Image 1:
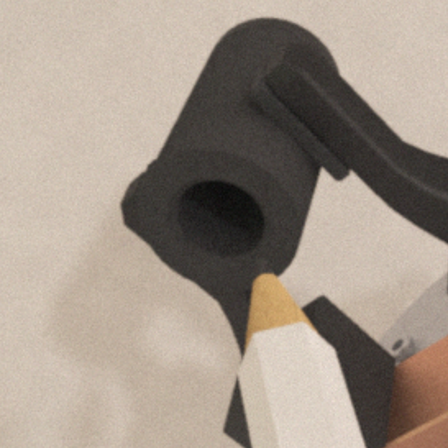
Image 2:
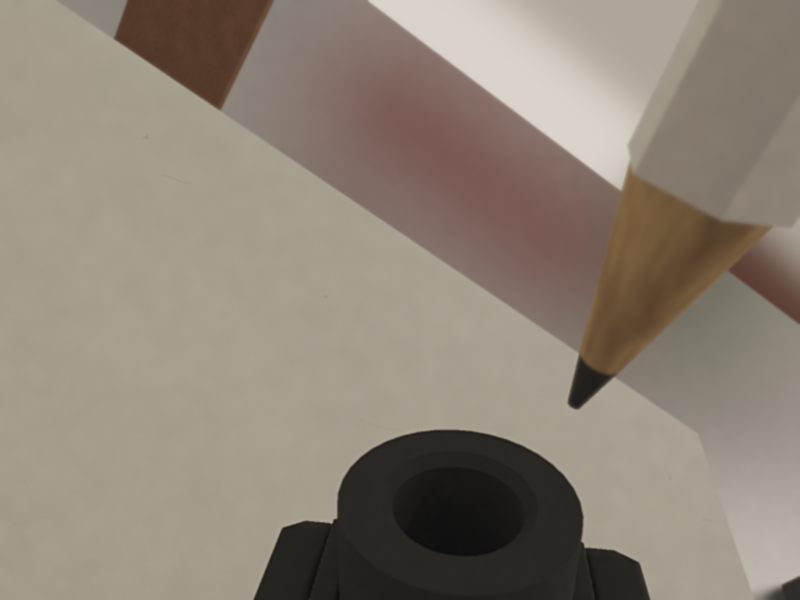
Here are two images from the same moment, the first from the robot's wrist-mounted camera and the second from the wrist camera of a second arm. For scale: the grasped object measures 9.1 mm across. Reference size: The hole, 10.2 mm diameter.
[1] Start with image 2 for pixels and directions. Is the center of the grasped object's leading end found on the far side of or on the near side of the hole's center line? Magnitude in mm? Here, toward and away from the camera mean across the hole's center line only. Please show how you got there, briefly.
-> Image 2: leading end at (573, 404), hole at (458, 497)
Image 1: leading end at (261, 262), hole at (218, 224)
Let g be the gap along the axis, d the offset away from image 2's camera, and s the offset to the right in image 2
s ≈ 7.4 mm
In image 2 it looks 6.5 mm out along the axis: 0.78 g + 0.63 d - 0.06 s = 6.5
In image 1 it looks 1.9 mm out along the axis: 0.6 g - 0.4 d - 0.7 s = 1.9
Solving: g = 10.5 mm, d = -2.0 mm
=> near side, 2.0 mm

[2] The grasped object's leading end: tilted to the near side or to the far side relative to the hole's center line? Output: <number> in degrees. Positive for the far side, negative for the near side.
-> +10

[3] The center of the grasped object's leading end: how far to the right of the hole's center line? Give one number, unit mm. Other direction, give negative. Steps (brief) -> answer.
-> Leading end at (573, 404), hole at (458, 497)
Gap along the axis ≈ 10.5 mm
Pushed straight in, it lands at (556, 531)
Its miss has a component of 101.1 px right
Scale that way ≈ 13.7 px/mm
Offset = 101.1 / 13.7 = 7.4 mm
=> +7.4

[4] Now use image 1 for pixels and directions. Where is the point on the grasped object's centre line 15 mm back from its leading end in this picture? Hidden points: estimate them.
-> (283, 352)

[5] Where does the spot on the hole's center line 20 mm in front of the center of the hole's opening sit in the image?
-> (174, 337)

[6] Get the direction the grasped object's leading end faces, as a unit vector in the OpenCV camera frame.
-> [-0.19, -0.66, 0.73]

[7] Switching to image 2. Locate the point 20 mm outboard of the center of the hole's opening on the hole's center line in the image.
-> (473, 249)

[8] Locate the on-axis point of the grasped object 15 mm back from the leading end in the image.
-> (691, 204)

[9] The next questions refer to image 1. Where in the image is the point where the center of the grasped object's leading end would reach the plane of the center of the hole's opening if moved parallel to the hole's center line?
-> (279, 206)

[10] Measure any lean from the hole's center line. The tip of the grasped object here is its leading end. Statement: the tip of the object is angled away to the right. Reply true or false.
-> false

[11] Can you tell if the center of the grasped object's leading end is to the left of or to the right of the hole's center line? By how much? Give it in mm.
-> right, 5.6 mm

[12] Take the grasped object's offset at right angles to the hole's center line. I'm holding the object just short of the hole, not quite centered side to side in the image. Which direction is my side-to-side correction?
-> Leftward.
